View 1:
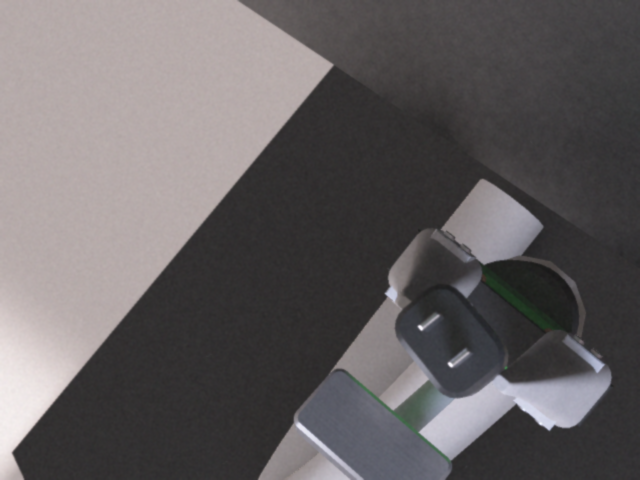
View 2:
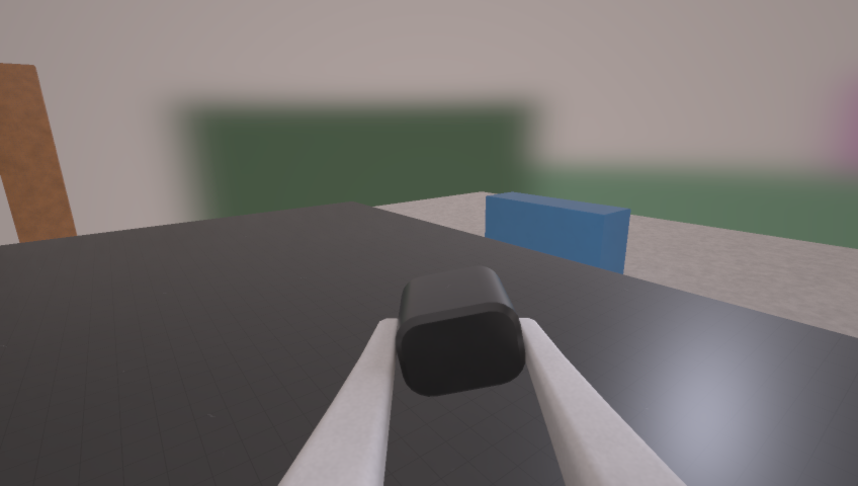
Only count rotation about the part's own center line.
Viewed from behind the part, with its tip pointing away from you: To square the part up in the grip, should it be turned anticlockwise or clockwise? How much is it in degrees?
clockwise, 11°
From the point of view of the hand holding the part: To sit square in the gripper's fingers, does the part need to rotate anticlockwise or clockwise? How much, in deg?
clockwise, 11°
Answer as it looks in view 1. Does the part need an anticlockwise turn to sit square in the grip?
yes
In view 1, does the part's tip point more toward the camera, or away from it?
toward
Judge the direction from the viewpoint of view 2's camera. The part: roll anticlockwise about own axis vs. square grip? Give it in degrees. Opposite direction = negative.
11
